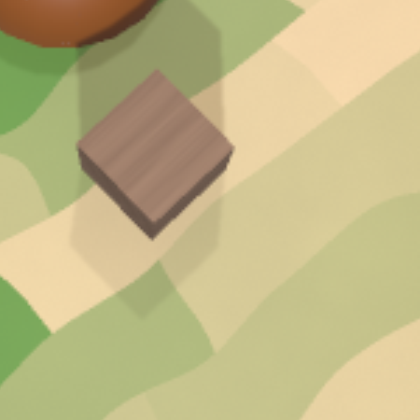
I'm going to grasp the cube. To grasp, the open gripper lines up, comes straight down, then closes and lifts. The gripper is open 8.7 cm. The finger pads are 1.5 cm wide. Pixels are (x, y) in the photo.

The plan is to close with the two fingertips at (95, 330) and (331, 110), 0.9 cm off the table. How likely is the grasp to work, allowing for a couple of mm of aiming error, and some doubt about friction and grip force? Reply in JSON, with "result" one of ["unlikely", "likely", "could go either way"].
{"result": "could go either way"}
